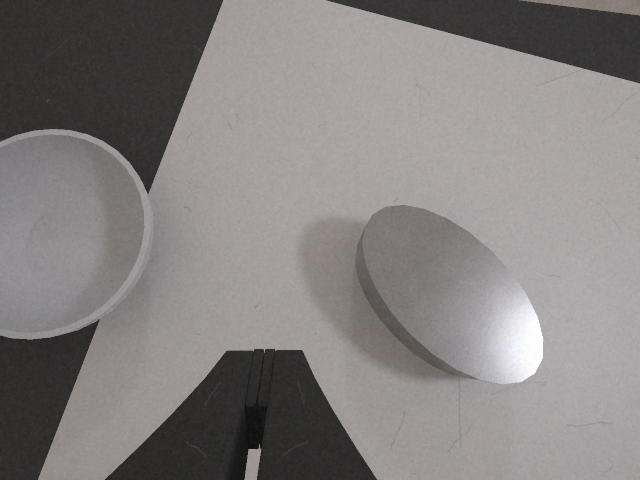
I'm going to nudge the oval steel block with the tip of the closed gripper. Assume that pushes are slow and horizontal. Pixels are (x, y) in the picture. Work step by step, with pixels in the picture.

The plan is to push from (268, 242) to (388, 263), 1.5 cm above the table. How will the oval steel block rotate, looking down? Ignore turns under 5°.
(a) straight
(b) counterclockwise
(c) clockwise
Center of mass: (439, 296)
Looking along the push, its line passes 1.4 cm left of the center of mass.
Pushing on the left turns it clockwise.
Answer: c
